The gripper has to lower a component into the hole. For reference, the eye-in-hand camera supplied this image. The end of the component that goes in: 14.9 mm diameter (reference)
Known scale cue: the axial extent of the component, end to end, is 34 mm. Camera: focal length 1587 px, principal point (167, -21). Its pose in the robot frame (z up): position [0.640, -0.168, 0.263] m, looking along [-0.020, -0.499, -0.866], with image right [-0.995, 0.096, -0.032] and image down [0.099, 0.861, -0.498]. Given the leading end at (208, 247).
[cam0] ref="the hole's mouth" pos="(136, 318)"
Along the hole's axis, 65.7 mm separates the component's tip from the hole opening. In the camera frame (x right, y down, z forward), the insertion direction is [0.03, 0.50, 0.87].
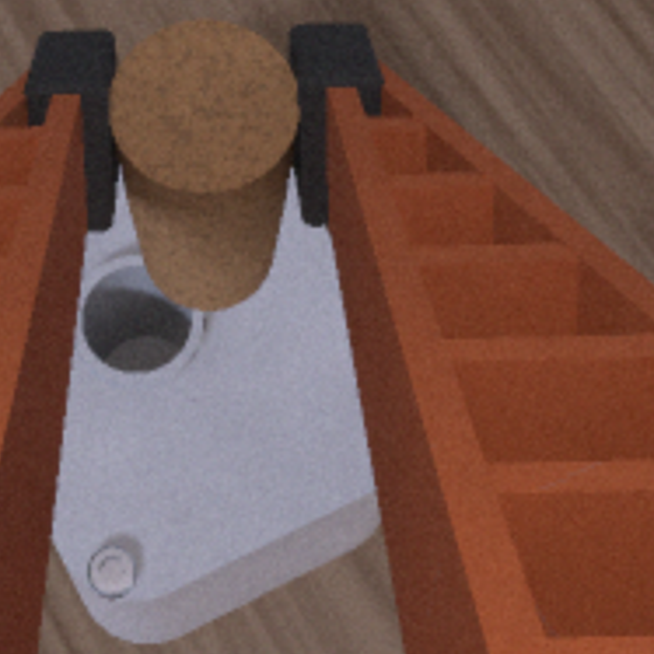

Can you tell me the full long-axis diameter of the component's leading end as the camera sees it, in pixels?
131 px
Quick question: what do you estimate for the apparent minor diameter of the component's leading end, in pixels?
124 px
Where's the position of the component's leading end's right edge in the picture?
(273, 240)
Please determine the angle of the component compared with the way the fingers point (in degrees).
46°
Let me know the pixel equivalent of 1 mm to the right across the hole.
7.1
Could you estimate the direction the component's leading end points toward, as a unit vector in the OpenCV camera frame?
[0.03, 0.50, 0.87]
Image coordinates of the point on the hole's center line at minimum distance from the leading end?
(106, 123)
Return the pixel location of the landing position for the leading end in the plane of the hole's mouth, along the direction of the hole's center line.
(213, 416)
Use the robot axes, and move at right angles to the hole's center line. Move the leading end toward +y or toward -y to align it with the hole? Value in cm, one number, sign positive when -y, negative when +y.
+1.5
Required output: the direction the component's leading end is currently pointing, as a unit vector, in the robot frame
[0.00, 0.00, -1.00]
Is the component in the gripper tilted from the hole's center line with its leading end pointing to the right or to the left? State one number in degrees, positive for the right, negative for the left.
0
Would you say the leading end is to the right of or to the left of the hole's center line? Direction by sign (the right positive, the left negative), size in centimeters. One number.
+0.9
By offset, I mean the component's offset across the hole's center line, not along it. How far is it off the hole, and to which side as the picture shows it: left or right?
9 mm to the right
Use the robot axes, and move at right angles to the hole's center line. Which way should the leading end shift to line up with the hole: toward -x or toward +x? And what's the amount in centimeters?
+x, 0.9 cm
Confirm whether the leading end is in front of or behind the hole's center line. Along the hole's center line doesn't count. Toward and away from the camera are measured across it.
In front
